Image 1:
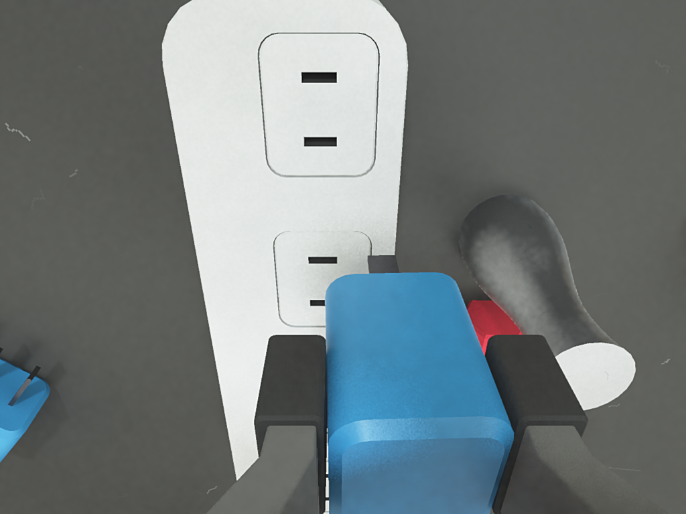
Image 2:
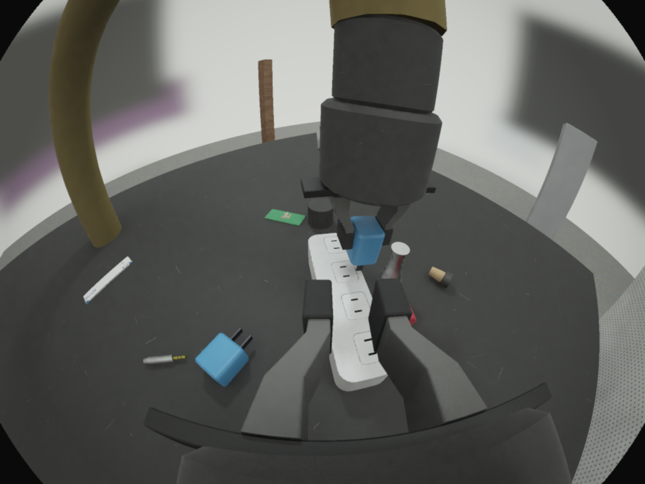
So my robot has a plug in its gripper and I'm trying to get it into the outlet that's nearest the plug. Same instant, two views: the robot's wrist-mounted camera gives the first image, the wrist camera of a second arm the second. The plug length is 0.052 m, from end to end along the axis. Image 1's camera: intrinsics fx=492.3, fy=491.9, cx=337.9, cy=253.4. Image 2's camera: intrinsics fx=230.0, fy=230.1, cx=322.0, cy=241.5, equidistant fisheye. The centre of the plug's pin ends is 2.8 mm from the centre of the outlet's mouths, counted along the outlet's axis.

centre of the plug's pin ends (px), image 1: [379, 279]
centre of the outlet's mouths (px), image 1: [323, 282]
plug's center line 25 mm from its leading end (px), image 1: [393, 357]
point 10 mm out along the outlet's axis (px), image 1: [322, 307]
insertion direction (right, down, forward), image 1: [0.00, -0.53, 0.85]
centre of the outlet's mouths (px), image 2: [344, 271]
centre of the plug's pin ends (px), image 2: [357, 265]
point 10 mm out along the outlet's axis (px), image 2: [345, 264]
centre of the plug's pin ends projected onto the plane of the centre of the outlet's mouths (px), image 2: [356, 267]
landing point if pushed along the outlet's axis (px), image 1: [378, 272]

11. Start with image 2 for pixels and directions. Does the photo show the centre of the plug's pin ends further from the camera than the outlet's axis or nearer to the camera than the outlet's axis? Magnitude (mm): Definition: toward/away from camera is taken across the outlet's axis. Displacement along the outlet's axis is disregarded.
7.8 mm further

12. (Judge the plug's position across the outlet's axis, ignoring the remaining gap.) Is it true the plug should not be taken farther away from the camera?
Yes

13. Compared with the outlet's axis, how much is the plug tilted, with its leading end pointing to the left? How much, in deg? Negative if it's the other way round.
+3

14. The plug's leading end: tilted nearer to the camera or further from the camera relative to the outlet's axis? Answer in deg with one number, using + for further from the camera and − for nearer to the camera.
+1

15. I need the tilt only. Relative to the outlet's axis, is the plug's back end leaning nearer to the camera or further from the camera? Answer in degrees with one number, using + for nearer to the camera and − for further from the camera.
+1

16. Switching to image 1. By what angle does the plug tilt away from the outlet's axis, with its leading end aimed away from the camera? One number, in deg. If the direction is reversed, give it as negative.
-3

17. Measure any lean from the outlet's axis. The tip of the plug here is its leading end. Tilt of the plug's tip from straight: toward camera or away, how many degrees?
Toward, 3°
